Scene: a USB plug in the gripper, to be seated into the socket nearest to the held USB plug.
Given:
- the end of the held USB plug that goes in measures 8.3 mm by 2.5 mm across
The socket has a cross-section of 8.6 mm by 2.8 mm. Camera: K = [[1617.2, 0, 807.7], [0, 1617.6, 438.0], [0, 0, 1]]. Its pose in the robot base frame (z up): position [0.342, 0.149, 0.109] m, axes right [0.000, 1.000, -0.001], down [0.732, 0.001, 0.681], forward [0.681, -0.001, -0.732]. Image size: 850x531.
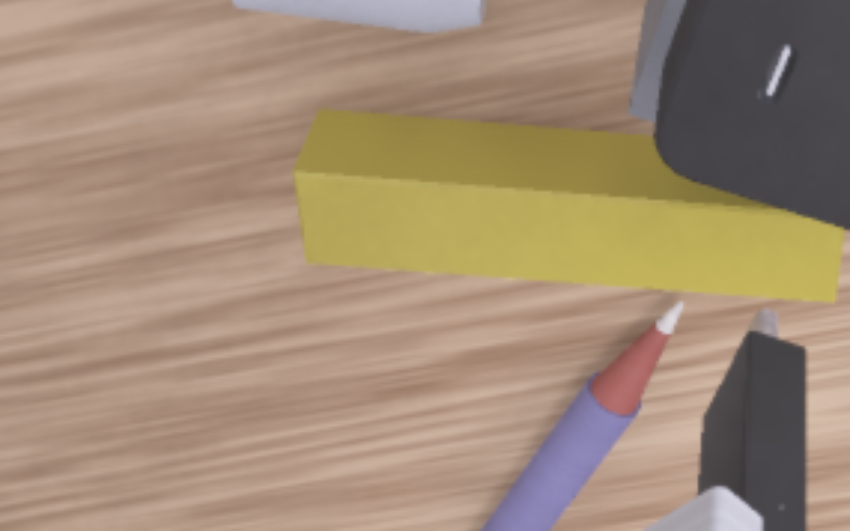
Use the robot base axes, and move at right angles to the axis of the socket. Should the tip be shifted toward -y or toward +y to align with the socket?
+y
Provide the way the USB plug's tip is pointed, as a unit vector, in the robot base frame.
[0.00, 0.00, -1.00]
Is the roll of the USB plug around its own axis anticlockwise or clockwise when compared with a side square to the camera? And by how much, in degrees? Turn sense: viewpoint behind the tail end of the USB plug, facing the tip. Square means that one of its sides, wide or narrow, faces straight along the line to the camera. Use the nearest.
20.4 deg clockwise
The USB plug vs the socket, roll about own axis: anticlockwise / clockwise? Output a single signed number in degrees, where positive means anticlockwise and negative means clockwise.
-2.7
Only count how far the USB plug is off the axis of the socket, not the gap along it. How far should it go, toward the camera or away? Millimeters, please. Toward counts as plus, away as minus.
+4.8 mm
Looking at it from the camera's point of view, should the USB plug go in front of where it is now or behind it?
front
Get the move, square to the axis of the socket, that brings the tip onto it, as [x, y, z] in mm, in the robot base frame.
[-4.7, 1.7, 0.0]
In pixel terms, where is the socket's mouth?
[778, 75]
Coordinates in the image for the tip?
[755, 337]
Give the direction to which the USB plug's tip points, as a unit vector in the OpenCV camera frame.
[0.00, -0.68, 0.73]
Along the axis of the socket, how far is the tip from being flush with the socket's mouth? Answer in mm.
44.3 mm
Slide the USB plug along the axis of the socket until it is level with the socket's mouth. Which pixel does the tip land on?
[764, 109]
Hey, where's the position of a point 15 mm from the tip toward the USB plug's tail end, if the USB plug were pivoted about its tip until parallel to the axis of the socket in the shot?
[752, 436]
